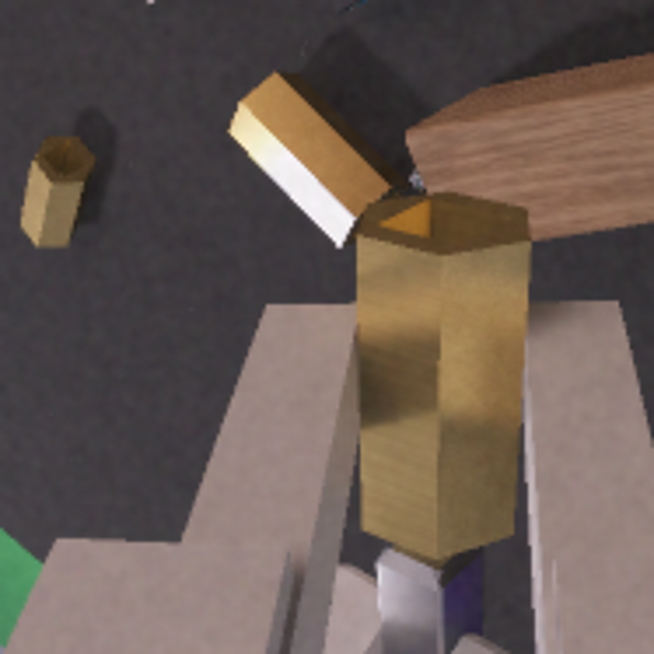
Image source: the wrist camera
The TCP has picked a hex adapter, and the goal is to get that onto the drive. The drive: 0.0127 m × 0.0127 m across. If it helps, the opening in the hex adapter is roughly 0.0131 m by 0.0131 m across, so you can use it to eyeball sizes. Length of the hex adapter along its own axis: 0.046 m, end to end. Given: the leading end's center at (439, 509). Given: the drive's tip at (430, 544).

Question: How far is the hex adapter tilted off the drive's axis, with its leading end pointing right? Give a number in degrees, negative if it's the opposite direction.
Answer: -2

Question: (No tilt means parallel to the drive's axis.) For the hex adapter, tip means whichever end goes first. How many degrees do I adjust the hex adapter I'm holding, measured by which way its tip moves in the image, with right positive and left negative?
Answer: 2°

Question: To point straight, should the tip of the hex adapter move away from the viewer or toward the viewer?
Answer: away

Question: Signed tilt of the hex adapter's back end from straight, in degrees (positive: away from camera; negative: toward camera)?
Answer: +3°

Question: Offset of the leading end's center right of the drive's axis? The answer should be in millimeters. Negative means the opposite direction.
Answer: +2

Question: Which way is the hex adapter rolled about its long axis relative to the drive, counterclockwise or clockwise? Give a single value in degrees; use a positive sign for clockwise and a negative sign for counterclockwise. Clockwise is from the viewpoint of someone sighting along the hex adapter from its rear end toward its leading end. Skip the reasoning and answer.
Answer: -3

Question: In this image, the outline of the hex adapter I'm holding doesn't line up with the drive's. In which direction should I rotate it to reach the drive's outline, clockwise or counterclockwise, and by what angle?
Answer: Clockwise, 3°.
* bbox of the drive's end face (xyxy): [382, 515, 476, 575]
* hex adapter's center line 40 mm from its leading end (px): (444, 263)
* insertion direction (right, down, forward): [0.00, 0.89, 0.46]
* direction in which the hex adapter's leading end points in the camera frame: [-0.03, 0.91, 0.42]
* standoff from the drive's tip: 7 mm
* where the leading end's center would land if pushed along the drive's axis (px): (440, 544)
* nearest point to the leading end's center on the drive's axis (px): (429, 509)
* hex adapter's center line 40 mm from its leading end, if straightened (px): (434, 269)
